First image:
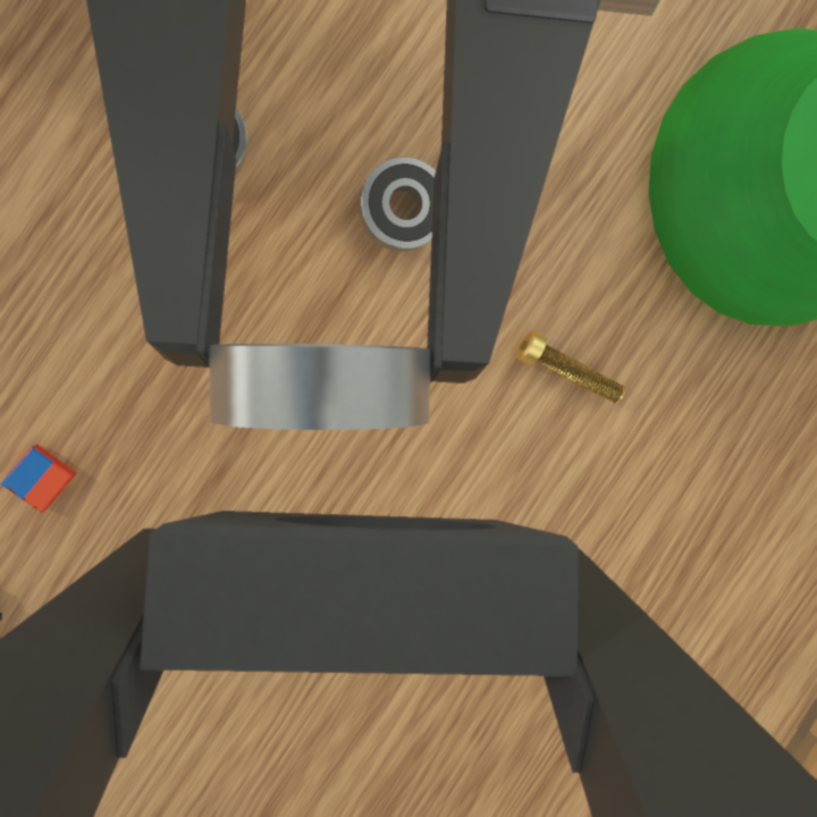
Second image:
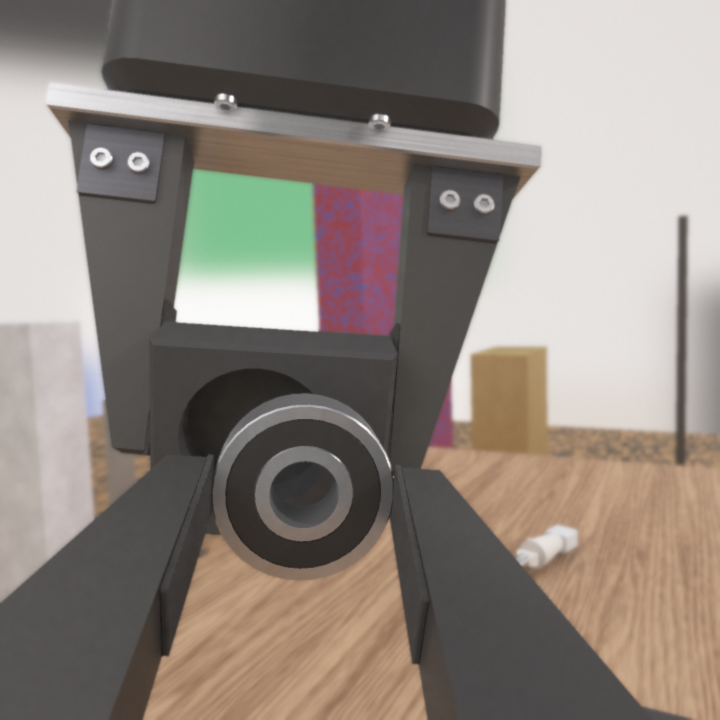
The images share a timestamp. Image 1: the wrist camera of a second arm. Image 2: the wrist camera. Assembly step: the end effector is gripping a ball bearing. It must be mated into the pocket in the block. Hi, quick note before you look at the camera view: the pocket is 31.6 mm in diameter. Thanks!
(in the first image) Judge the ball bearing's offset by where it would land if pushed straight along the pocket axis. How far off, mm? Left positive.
10 mm
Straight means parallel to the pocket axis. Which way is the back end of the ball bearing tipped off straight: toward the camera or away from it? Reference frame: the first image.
The back end is tipped toward the camera.
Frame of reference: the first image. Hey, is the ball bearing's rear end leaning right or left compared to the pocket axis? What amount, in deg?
2° left
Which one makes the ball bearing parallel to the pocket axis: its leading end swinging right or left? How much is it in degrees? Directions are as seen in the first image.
2° left
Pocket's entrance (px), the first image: [386, 522]
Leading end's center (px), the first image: [321, 420]
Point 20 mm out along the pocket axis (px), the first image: [391, 384]
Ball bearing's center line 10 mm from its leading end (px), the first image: [321, 351]
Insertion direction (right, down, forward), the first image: [-0.04, 0.99, -0.11]
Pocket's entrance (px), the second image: [255, 441]
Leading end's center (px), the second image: [302, 475]
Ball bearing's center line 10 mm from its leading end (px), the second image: [304, 493]
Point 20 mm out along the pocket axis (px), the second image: [245, 487]
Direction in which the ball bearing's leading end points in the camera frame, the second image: [-0.12, -0.13, 0.98]
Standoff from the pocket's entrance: 14 mm
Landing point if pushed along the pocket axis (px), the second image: [303, 444]
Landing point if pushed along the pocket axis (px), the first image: [316, 519]
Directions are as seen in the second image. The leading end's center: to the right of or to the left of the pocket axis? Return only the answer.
Right
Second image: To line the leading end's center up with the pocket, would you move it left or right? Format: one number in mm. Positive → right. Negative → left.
-10
